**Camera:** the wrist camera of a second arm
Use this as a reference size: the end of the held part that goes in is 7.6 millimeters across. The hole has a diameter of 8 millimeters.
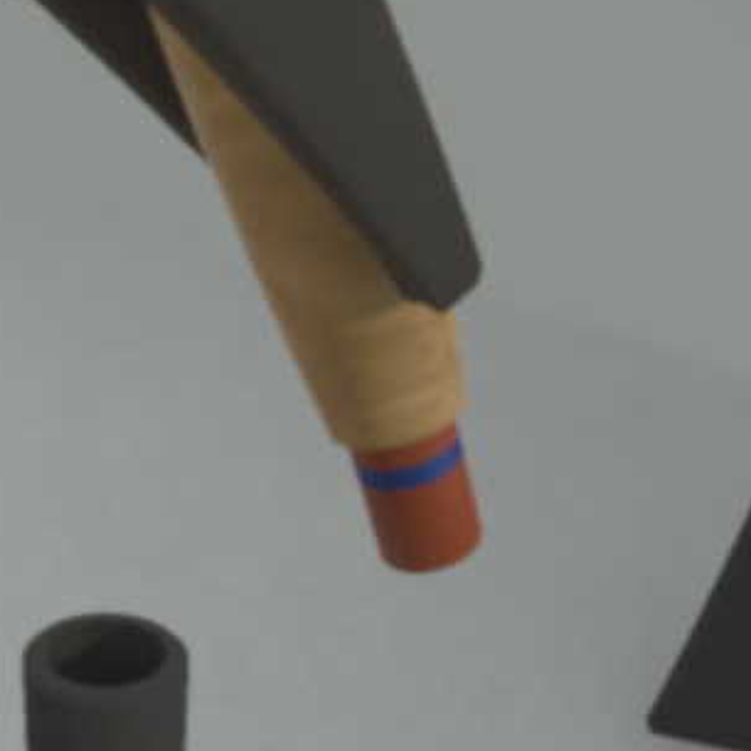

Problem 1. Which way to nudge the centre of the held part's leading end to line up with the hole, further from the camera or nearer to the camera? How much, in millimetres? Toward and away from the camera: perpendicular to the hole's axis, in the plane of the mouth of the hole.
Nearer, 11 mm

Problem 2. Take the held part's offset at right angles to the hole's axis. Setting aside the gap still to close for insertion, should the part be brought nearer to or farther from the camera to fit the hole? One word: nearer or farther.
nearer

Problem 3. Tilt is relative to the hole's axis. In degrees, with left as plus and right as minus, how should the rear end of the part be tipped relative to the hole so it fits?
-20°

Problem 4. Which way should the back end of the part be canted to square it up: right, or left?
It should be canted right.
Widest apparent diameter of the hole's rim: 123 px
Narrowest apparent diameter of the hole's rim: 67 px
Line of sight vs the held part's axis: 60 degrees
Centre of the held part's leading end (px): [431, 544]
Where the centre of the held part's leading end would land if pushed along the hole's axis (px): [425, 592]
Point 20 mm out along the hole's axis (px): [105, 357]
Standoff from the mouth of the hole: 4 mm
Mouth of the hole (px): [105, 652]
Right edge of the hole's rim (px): [167, 658]
